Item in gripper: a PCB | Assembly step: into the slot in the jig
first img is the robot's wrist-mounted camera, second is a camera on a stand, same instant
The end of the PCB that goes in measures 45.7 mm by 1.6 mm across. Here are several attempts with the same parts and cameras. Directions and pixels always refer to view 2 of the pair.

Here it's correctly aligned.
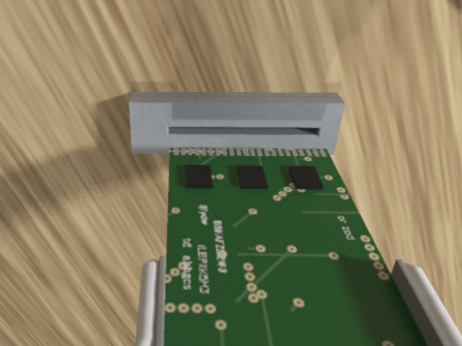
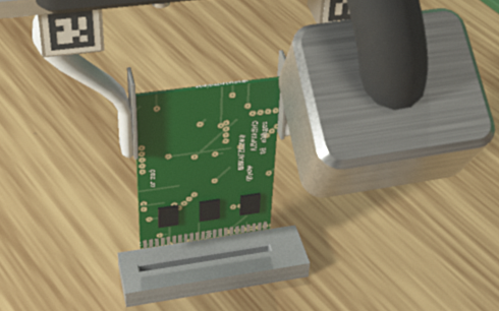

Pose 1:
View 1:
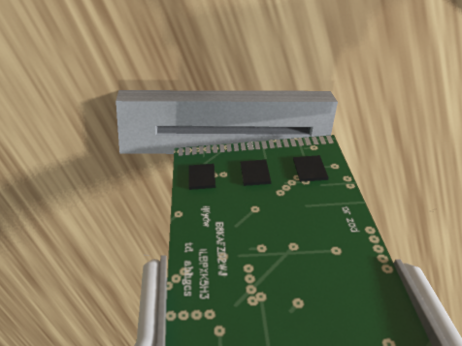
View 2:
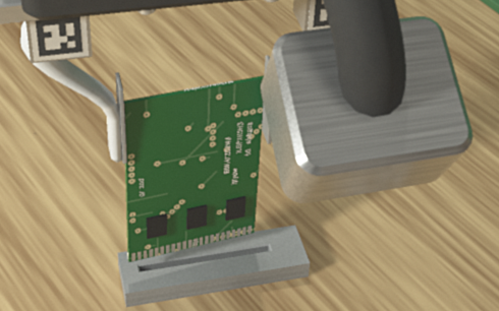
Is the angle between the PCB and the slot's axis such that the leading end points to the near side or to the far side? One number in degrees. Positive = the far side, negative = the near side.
-3

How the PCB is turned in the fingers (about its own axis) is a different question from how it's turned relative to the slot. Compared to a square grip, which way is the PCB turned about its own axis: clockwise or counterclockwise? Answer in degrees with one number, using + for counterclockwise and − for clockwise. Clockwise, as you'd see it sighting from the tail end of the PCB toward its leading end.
+8

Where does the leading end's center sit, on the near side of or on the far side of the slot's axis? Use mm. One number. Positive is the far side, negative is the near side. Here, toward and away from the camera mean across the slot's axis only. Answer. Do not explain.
-1.3

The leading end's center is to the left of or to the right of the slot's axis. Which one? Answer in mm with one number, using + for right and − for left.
-4.6
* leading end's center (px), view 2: (192, 246)
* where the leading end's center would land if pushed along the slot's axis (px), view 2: (192, 260)
